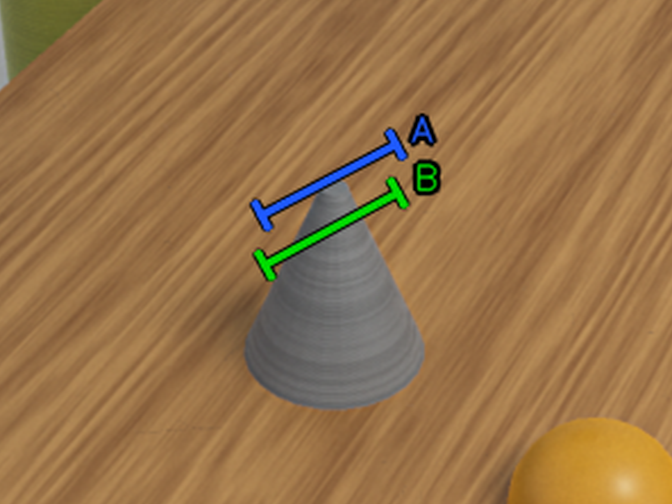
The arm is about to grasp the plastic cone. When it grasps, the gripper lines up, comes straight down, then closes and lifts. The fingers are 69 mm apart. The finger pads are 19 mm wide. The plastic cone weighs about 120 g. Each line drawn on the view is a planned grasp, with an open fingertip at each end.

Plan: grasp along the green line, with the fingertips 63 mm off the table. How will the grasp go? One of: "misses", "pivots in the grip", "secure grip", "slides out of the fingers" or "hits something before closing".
secure grip
